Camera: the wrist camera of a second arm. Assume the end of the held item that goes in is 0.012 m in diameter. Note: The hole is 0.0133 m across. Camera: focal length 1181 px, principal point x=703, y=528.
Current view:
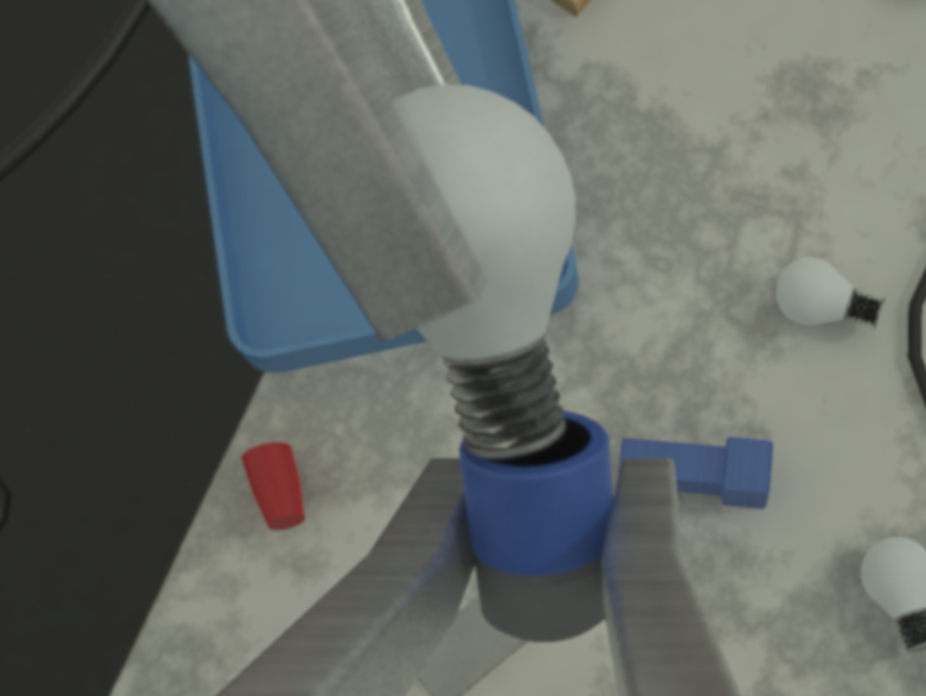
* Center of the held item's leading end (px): x=515, y=436
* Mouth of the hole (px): x=534, y=440
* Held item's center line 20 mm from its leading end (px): x=474, y=267
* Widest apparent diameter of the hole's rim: 116 px
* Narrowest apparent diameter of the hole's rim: 52 px
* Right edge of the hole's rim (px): x=591, y=434
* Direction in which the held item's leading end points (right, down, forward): [0.14, 0.86, 0.49]
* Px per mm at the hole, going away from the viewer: 3.9
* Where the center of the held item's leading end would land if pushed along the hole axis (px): x=516, y=445
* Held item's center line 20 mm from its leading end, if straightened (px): x=497, y=267
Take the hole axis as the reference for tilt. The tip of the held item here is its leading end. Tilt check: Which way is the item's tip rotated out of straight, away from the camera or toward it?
The tip is rotated 3° toward the camera.
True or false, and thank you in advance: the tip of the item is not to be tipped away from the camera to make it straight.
False
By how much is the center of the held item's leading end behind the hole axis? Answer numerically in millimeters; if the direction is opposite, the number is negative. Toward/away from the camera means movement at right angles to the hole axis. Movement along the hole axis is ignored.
-0.9
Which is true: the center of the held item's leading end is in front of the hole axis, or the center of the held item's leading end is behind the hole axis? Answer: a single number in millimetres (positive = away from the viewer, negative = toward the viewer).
-0.9
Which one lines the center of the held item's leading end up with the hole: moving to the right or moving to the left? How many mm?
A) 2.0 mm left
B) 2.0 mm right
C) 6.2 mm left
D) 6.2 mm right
B
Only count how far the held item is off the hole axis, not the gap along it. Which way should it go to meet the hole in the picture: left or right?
Right
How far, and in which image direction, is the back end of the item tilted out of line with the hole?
7° to the left
